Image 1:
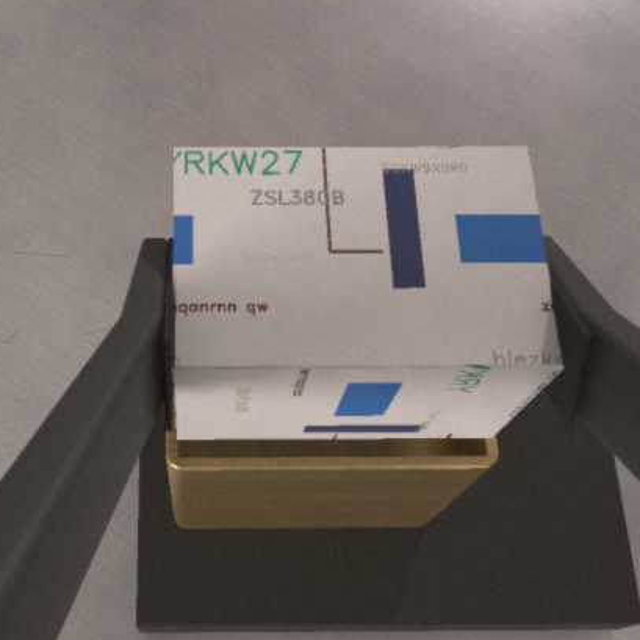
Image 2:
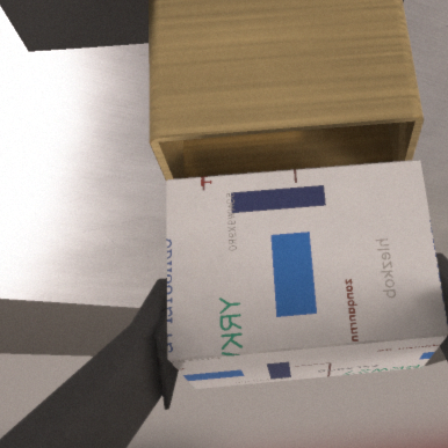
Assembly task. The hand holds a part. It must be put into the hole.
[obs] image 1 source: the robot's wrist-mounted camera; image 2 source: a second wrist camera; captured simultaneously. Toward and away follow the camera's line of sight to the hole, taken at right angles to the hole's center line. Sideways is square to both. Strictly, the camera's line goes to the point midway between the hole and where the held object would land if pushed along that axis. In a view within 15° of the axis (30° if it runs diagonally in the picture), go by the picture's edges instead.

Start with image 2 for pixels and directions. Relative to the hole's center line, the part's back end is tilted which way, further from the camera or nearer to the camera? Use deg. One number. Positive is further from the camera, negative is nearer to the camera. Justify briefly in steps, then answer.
Leading end at [295, 200]
30 mm back along its center line: [307, 330]
If it were straight, that would be at [307, 330]
The difference has a component of 0.0 px nearer to the camera
At about 1.03 px/mm, that's 0.0 / 1.03 = 0.0 mm
Its back end leans asin(0.0 / 30) = 0° that way
Answer: 0
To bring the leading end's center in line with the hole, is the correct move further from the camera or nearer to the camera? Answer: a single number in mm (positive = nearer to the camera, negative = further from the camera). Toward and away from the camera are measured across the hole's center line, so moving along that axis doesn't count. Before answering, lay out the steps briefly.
Image 2: leading end at [295, 200], hole at [290, 167]
Image 1: leading end at [328, 342], hole at [326, 358]
Let g be the gap along the axis, d the offset away from image 2's camera, and s the offset to the right in image 2
s ≈ 0.6 mm
In image 2 it looks 7.7 mm out along the axis: 0.91 g + 0.42 d = 7.7
In image 1 it looks 2.9 mm out along the axis: 0.35 g + 0.87 d - 0.35 s = 2.9
Solving: g = 8.4 mm, d = 0.2 mm
Answer: +0.2
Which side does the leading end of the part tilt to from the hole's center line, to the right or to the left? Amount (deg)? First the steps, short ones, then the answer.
Leading end at [295, 200]
30 mm back along its center line: [307, 330]
If it were straight, that would be at [307, 330]
The difference has a component of 0.8 px to the left
At about 4.72 px/mm, that's 0.8 / 4.72 = 0.2 mm
Its back end leans asin(0.2 / 30) = 0° that way
Answer: 0°
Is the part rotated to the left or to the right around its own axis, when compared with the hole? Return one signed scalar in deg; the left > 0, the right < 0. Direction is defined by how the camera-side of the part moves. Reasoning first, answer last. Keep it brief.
Across its leading end, its midline runs from [179, 210] to [410, 191]
Matched to the hole, that would run from [179, 210] to [410, 191]
So it's rolled about 0°
Answer: 0
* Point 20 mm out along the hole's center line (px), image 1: [340, 318]
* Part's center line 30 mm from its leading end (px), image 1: [352, 271]
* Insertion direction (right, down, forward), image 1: [0.00, 0.41, 0.91]
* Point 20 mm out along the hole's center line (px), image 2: [297, 248]
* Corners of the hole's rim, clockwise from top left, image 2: [158, 142], [415, 121], [397, 188], [184, 206]
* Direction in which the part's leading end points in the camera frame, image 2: [-0.09, -0.90, 0.42]
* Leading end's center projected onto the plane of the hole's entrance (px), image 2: [292, 167]
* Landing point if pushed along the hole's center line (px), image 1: [323, 358]
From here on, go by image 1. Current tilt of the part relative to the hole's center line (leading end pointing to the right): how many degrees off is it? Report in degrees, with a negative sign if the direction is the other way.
0
